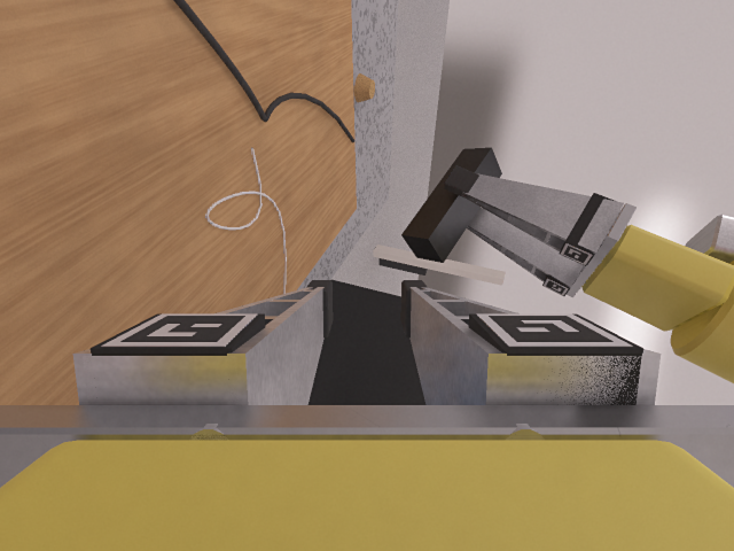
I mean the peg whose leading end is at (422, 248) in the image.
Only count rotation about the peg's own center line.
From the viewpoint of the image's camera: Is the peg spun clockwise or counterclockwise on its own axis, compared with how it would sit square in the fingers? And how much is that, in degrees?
counterclockwise, 27.9°

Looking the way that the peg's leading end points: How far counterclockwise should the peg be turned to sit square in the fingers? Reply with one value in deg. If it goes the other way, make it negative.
27.9
